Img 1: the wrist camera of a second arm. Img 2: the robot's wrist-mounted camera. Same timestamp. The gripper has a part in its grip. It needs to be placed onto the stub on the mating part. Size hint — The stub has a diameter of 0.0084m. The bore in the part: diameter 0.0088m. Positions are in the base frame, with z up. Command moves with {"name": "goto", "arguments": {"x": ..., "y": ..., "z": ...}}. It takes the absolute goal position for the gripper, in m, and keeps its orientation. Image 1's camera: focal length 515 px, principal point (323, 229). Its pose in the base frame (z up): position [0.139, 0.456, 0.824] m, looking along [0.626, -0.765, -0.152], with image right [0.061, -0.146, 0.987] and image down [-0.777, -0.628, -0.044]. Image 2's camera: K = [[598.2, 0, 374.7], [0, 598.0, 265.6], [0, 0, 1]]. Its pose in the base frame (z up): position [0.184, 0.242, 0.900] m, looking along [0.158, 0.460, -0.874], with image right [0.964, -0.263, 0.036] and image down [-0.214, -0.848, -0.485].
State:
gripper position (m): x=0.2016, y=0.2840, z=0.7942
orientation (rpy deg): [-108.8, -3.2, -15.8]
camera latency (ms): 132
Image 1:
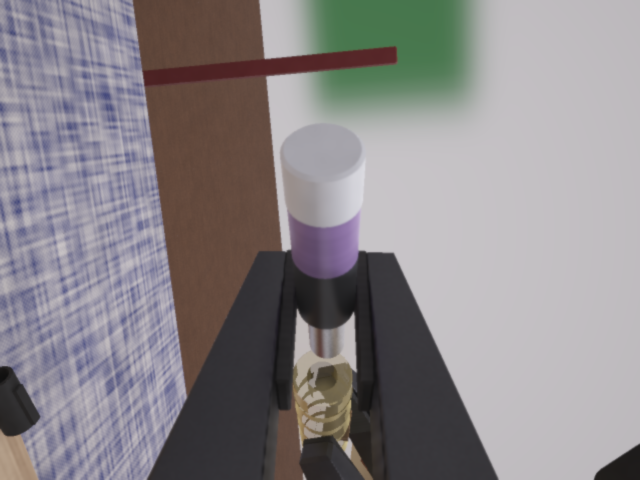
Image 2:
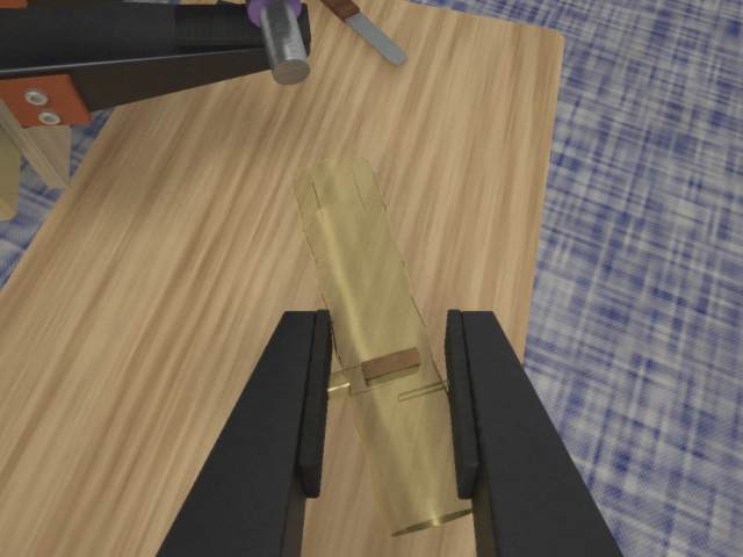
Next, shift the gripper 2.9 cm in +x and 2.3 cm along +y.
{"name": "goto", "arguments": {"x": 0.2306, "y": 0.3070, "z": 0.7942}}

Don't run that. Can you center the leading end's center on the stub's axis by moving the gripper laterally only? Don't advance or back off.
{"name": "goto", "arguments": {"x": 0.1986, "y": 0.2838, "z": 0.7960}}
